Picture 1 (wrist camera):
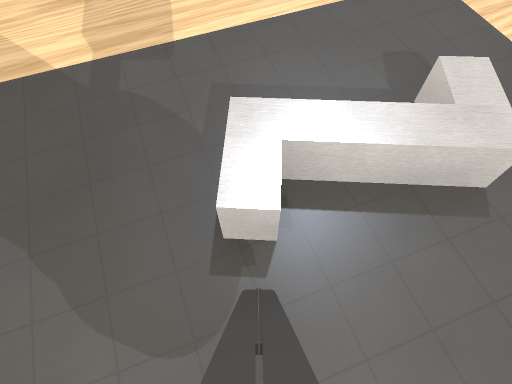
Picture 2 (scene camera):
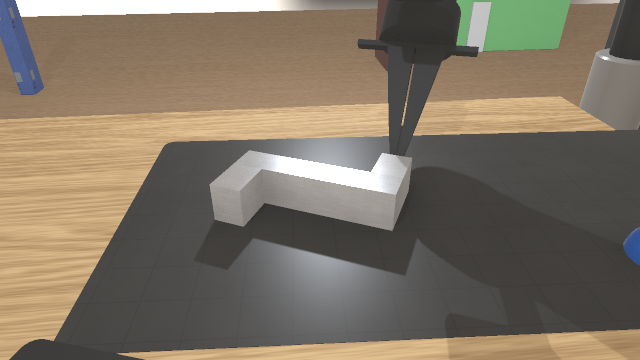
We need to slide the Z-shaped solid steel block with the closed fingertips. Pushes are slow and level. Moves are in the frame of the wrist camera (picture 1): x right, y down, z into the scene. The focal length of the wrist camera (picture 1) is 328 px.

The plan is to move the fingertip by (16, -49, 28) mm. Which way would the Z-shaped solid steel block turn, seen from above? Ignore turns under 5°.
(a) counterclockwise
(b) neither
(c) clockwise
c

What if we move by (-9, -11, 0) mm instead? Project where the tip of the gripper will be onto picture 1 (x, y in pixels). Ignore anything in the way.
(234, 266)

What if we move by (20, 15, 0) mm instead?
(309, 333)

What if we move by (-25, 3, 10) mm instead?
(198, 292)

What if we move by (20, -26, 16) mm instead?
(303, 223)
